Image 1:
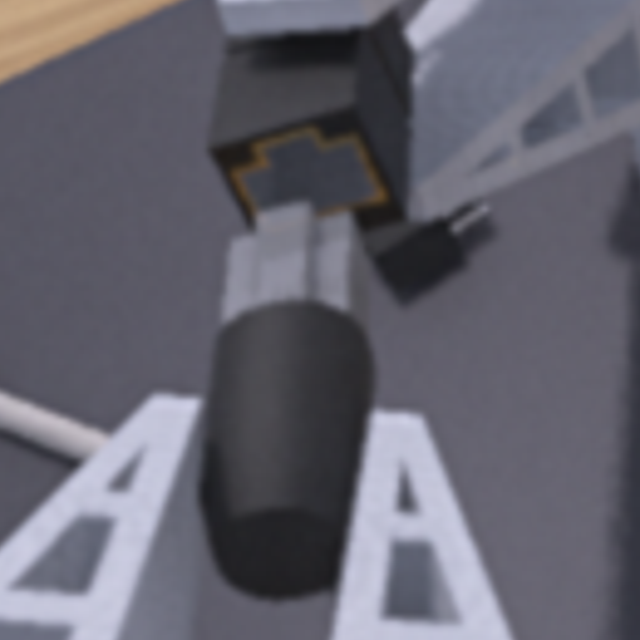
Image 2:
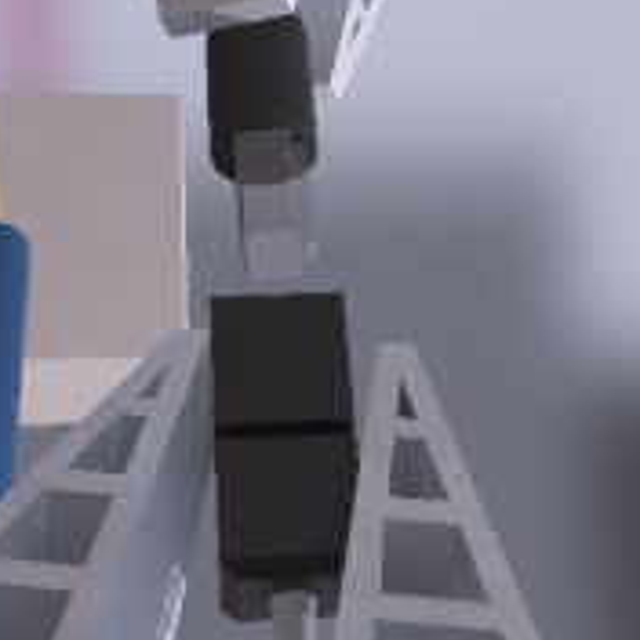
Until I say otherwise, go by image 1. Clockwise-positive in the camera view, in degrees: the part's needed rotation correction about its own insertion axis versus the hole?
-5°

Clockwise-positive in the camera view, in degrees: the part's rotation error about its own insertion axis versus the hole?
5°
